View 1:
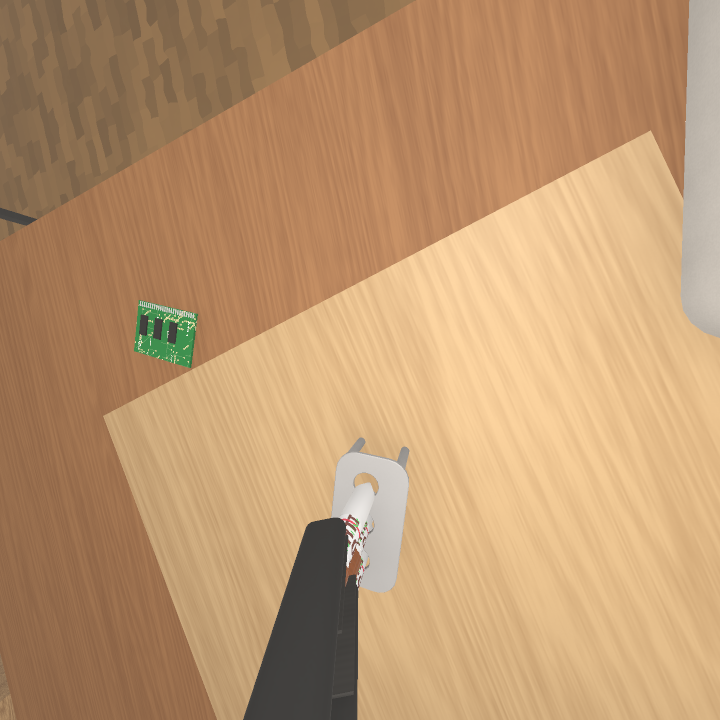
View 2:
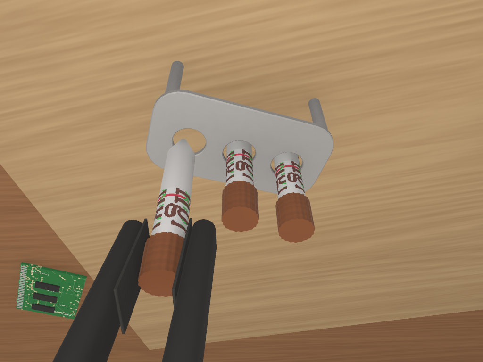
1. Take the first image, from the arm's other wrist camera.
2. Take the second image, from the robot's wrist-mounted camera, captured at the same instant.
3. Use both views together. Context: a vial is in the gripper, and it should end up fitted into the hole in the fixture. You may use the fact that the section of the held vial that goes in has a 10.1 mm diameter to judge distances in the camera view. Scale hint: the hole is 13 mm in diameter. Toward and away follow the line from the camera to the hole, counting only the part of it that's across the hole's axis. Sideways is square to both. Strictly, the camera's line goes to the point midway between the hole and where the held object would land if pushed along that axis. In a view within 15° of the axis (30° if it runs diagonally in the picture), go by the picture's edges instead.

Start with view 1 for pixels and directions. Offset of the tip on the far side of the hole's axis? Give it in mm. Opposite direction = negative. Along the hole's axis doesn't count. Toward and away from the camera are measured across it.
-2.9

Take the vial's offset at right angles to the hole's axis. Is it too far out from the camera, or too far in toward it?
Too far in toward the camera, 2.9 mm.

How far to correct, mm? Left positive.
1.2 mm

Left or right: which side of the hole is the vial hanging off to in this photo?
right
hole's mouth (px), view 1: (365, 485)
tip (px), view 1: (368, 484)
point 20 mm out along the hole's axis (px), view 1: (354, 509)
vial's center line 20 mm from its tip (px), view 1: (357, 509)
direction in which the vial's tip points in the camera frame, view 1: [0.27, -0.08, 0.96]
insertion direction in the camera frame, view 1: [0.27, -0.08, 0.96]
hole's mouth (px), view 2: (189, 142)
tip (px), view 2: (183, 141)
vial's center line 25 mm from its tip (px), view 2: (176, 185)
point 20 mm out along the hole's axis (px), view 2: (184, 176)
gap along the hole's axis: 2.7 mm
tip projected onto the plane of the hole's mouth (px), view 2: (184, 137)
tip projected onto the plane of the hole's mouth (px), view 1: (370, 482)
